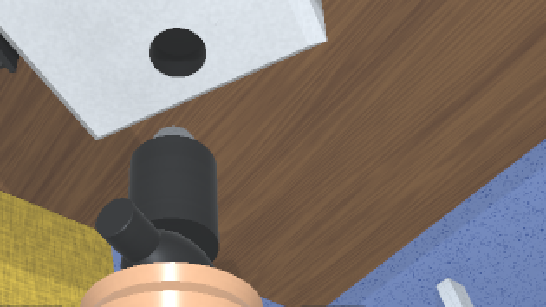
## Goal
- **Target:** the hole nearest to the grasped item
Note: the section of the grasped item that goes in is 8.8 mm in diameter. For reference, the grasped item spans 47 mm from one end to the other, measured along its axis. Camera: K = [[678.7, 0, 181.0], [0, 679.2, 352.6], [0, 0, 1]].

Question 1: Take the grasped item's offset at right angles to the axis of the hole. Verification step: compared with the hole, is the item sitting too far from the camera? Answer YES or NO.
YES
